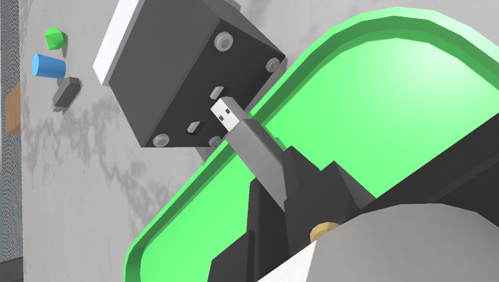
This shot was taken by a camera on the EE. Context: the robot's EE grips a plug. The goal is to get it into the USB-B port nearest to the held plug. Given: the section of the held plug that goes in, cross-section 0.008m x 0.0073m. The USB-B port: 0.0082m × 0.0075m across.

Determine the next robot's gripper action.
Tilt the plug's back end 3 degrees left and 12 degrees towards the camera, pivoting on its tip. Turn it 6 degrees counterclockwise, as seen from its back end. Move the plug 1.7 mm right and 3.7 mm away from the camera. Then guide it straight in.
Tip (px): (220,103)
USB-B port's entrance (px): (218,94)
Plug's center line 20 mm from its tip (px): (254,144)
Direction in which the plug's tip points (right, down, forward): [-0.63, -0.75, 0.22]
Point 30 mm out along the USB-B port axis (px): (262,150)
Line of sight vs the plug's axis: 66 degrees
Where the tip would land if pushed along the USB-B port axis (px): (211,92)
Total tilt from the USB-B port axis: 12 degrees
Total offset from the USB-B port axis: 4.1 mm
